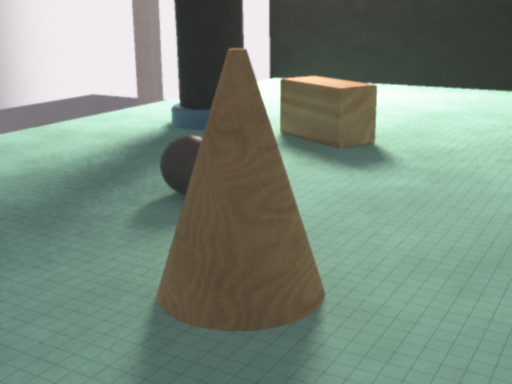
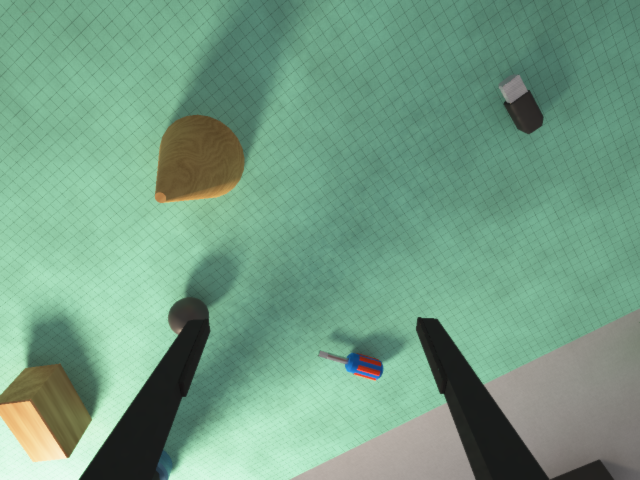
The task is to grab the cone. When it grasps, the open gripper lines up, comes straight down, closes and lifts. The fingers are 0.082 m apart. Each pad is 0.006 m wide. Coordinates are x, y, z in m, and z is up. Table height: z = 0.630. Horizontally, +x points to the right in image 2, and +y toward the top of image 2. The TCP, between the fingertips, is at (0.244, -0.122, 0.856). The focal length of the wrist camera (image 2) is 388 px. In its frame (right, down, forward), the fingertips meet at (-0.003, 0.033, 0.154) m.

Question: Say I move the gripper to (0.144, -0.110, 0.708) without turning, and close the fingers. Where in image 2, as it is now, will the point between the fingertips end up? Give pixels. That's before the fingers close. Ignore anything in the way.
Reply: (174, 184)

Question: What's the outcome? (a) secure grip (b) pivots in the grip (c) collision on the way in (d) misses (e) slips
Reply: a

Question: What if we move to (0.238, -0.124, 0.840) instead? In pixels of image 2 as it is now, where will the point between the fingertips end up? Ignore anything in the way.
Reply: (298, 305)

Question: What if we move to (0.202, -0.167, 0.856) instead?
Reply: (220, 407)
